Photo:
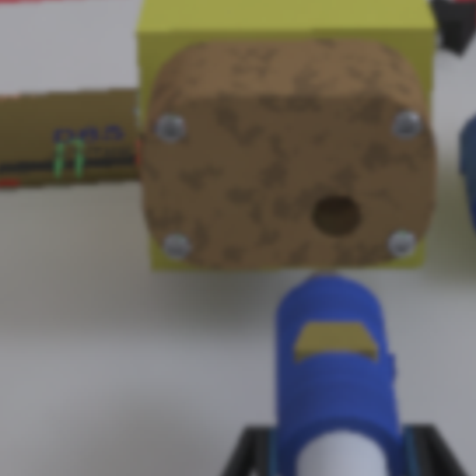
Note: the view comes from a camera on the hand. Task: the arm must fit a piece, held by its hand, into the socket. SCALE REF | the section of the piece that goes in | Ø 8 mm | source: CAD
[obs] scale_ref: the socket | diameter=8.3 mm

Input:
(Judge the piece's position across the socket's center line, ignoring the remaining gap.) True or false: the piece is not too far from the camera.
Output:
False

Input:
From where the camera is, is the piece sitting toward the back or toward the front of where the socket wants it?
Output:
back

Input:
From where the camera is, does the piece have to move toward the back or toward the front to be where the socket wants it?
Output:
front

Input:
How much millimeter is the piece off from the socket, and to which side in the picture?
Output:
2.7 mm to the left
